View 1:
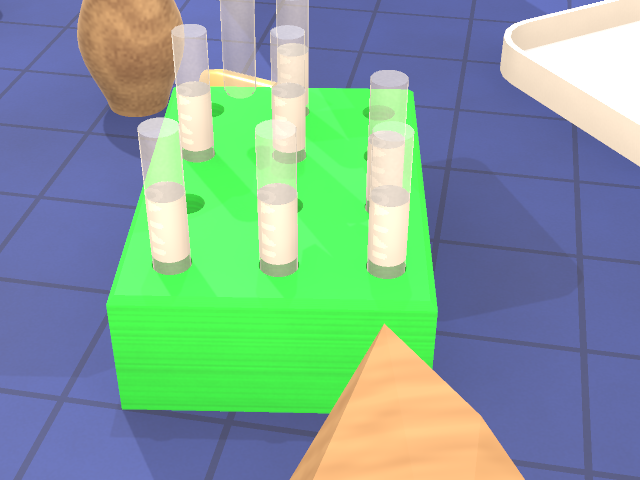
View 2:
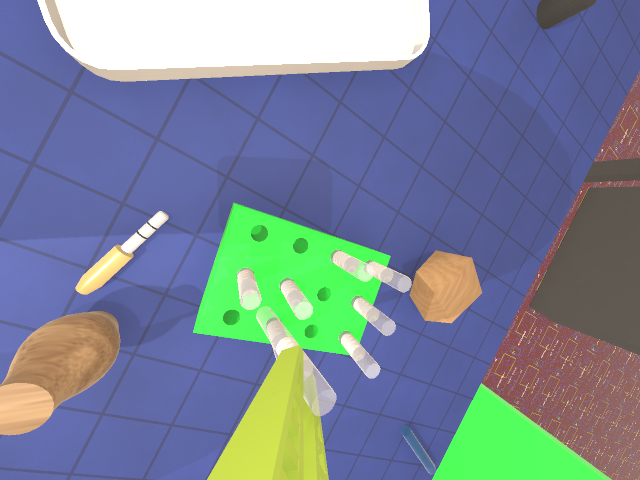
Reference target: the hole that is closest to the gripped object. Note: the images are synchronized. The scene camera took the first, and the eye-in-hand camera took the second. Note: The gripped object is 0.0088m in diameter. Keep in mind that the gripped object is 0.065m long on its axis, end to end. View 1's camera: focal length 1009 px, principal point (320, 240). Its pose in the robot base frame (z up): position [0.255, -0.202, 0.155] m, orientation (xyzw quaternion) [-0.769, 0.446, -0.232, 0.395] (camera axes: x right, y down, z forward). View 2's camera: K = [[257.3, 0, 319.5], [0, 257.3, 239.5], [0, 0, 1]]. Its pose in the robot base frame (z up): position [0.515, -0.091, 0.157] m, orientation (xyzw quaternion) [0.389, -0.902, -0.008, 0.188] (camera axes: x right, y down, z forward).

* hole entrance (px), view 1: (208, 110)
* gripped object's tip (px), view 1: (240, 89)
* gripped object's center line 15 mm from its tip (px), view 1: (238, 43)
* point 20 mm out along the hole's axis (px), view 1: (204, 46)
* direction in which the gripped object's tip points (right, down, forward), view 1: [-0.03, 0.71, 0.70]
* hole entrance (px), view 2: (231, 317)
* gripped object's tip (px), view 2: (263, 313)
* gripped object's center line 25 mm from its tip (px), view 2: (280, 337)
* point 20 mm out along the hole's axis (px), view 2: (232, 335)
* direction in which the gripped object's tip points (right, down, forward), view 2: [-0.48, -0.18, 0.86]
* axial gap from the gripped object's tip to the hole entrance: 13 mm
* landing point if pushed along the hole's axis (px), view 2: (260, 303)
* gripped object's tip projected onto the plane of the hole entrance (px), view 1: (242, 133)

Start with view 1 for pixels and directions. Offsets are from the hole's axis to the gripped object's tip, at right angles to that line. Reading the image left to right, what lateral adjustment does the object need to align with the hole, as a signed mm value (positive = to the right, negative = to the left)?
-9 mm

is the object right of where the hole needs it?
yes

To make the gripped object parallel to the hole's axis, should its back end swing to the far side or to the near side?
far side

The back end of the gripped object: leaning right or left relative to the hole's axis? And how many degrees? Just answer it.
0 deg

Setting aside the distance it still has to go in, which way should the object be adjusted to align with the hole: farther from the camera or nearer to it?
Farther

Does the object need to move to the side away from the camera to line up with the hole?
Yes

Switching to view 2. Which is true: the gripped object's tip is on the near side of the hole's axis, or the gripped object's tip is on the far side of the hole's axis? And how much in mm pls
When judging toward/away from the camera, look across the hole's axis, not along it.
4 mm to the near side

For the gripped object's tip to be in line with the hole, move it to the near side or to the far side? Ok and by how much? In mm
4 mm to the far side
